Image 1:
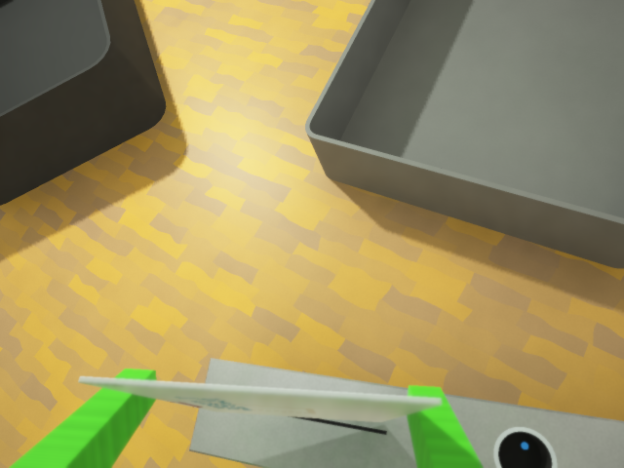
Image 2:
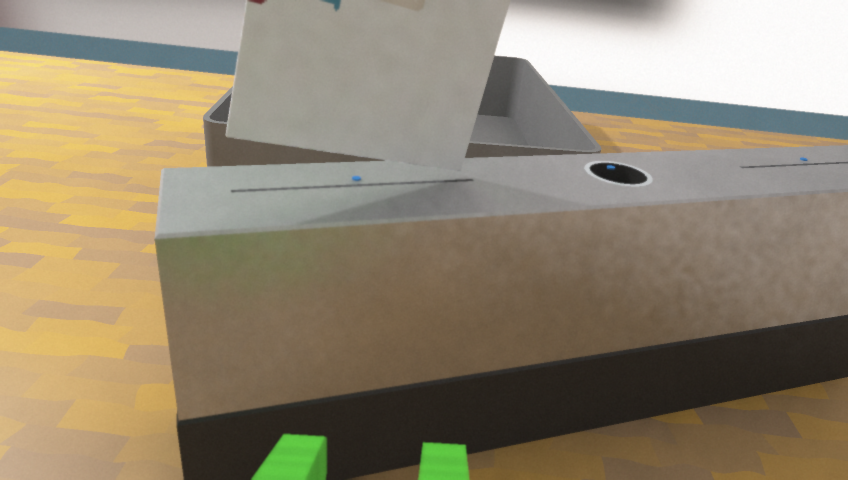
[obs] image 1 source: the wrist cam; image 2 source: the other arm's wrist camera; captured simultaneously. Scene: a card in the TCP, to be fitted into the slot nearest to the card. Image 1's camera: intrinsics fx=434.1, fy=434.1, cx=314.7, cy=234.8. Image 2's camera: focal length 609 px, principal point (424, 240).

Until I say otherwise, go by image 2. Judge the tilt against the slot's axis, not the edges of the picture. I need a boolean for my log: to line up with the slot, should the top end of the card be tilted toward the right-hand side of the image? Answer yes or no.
no
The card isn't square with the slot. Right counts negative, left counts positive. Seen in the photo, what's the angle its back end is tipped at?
-10°
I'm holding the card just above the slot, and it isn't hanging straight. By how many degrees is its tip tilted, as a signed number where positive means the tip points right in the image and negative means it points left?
-10°
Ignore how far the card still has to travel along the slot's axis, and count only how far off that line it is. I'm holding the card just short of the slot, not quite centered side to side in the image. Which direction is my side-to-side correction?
Rightward.
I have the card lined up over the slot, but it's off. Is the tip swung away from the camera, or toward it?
Toward the camera.
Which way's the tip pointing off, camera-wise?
Toward the camera.
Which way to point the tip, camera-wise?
Away from the camera.
